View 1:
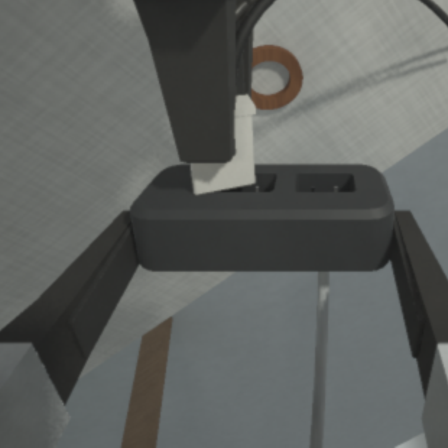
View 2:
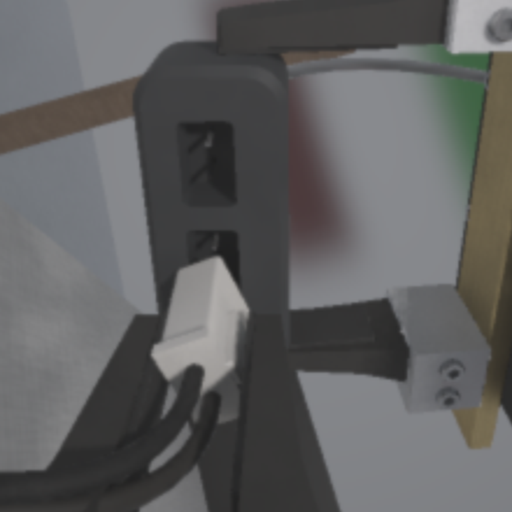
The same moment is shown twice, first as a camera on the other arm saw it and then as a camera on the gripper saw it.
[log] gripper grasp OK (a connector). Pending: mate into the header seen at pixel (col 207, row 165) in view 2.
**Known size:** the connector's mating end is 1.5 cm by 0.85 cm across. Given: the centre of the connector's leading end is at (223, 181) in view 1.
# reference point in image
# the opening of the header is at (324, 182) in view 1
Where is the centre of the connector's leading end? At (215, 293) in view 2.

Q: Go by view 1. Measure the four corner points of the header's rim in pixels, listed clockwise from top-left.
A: (295, 173), (353, 173), (356, 191), (292, 191)

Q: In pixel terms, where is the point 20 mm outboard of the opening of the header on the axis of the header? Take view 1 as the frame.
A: (324, 109)

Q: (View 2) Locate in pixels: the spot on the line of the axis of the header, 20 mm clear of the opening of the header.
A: (187, 233)

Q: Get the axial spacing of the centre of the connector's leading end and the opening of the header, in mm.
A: 0.3 mm

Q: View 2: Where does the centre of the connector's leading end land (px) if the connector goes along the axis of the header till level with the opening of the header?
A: (215, 292)

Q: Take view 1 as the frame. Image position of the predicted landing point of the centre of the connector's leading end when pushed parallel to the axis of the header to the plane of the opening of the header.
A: (223, 182)

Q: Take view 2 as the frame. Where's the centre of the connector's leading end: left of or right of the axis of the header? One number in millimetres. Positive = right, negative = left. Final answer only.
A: 6.1

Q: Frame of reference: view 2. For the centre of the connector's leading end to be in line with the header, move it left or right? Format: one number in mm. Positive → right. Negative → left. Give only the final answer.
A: -6.1

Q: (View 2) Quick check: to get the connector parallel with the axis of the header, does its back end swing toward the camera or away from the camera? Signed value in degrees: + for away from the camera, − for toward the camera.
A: 1

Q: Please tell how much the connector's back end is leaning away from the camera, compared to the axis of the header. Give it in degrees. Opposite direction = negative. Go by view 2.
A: -1

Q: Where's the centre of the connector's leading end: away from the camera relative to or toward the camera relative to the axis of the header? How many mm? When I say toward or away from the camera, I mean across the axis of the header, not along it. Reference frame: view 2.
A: away, 25.4 mm

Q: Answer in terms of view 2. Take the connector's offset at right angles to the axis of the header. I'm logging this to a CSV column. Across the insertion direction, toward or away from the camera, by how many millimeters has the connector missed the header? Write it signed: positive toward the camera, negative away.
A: -25.4

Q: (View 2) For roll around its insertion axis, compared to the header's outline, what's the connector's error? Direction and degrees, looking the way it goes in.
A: Counterclockwise 22°

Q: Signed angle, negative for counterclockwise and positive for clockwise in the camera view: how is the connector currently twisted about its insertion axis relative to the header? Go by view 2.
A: -22°

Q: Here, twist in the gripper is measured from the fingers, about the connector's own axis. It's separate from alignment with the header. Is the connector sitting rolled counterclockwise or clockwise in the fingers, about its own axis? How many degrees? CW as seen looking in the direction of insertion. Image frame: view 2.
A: counterclockwise, 22°
